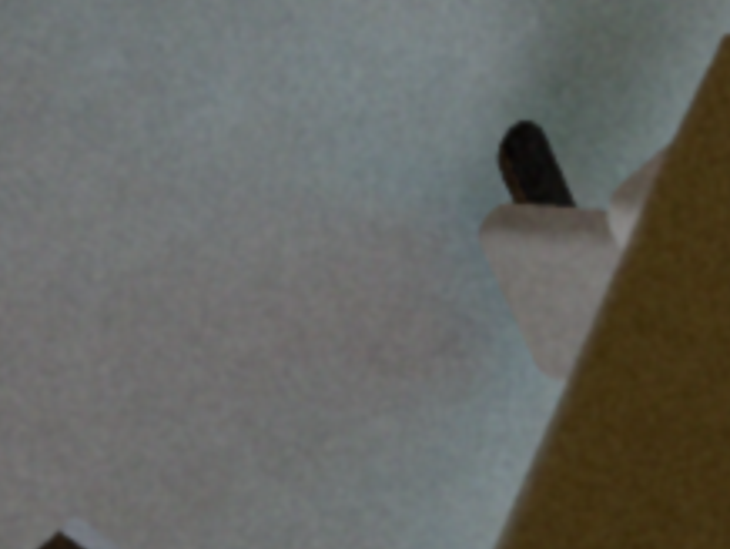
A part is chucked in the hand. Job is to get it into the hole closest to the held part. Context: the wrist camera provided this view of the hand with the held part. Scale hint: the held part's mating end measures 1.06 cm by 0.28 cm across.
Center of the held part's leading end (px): [526, 291]
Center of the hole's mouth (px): [549, 213]
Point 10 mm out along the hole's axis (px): [686, 223]
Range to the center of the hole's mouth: 11.1 cm
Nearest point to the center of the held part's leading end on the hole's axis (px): [588, 216]
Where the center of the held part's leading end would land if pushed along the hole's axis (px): [487, 287]
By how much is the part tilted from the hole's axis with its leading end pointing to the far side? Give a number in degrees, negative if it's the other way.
+4
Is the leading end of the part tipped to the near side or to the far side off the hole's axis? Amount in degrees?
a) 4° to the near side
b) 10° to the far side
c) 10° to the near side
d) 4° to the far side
d
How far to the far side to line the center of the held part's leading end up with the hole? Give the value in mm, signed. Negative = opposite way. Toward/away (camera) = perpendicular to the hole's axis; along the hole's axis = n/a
+3.8
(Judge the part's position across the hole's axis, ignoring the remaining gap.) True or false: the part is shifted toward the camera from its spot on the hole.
True
